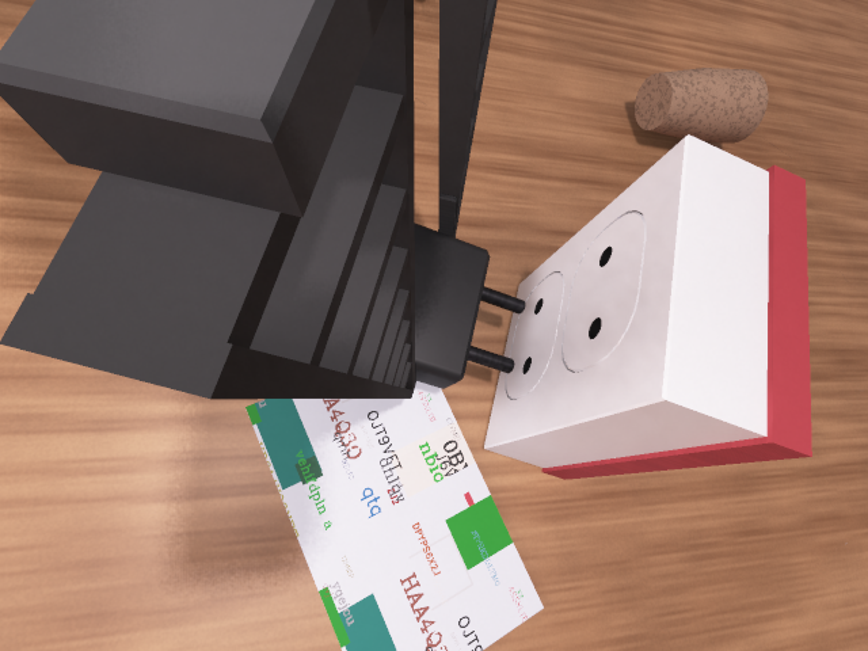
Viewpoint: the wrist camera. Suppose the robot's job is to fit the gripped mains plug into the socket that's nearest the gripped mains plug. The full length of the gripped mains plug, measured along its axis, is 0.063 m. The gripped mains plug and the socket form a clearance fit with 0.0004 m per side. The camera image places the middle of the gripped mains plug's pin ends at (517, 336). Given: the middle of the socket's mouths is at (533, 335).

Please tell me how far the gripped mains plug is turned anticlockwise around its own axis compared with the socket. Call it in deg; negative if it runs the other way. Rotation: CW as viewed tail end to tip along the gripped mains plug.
-3

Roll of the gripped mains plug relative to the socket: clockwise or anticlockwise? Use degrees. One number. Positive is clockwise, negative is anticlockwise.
3

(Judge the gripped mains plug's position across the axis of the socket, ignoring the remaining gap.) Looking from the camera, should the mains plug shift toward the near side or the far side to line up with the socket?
Near side

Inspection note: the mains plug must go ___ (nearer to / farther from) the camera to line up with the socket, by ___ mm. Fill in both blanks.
Nearer to, 5 mm

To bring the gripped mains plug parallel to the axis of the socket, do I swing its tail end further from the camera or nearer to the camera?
further

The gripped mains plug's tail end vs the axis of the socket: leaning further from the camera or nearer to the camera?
nearer

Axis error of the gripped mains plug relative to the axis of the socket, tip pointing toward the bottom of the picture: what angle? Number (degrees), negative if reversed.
-1

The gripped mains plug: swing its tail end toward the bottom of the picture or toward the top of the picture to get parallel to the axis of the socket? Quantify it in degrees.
1° up

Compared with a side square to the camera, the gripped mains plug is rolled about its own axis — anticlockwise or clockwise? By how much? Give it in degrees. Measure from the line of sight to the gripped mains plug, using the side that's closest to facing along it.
22° anticlockwise
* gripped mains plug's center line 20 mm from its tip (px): (455, 315)
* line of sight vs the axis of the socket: 70°
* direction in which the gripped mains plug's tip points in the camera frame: [0.93, 0.31, 0.22]
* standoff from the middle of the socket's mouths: 3 mm
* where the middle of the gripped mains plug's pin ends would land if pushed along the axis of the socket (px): (524, 339)
